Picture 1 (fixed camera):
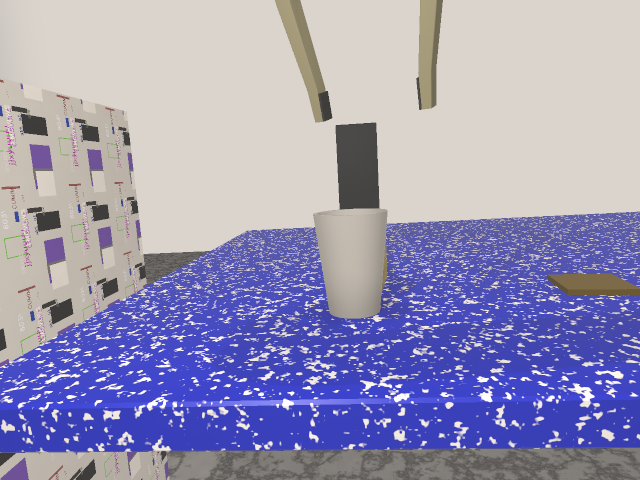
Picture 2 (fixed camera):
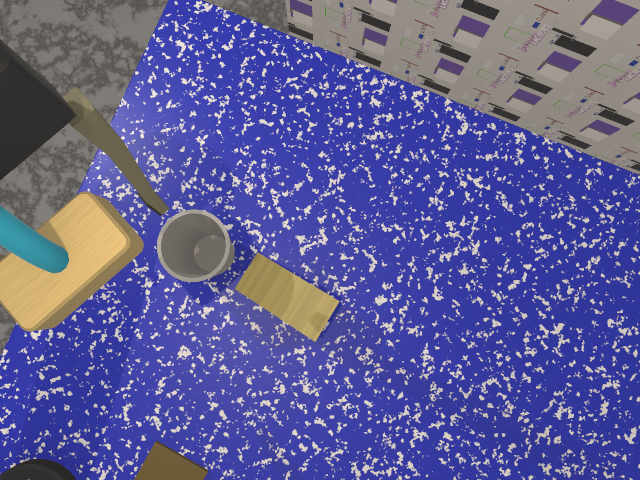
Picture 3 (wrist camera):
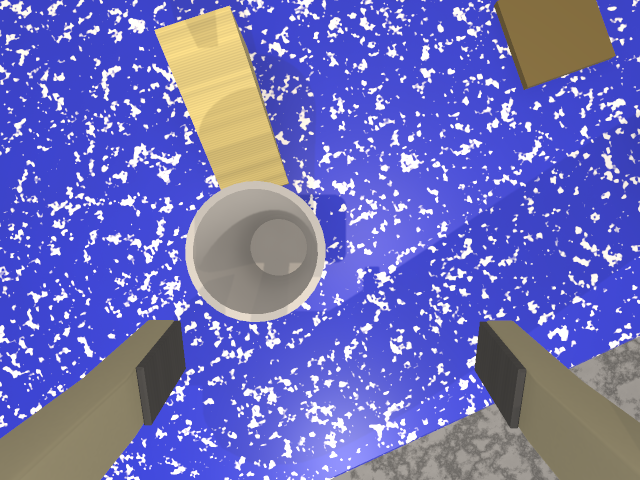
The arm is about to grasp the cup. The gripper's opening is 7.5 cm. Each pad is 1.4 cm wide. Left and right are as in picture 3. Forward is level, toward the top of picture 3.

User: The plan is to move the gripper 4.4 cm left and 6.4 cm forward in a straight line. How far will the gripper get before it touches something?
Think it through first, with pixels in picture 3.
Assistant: Path of the gripper's tip: [328, 345] to [157, 96]
Height above the table: 16.2 cm to 16.2 cm
Nothing is in the way.
Answer: All the way
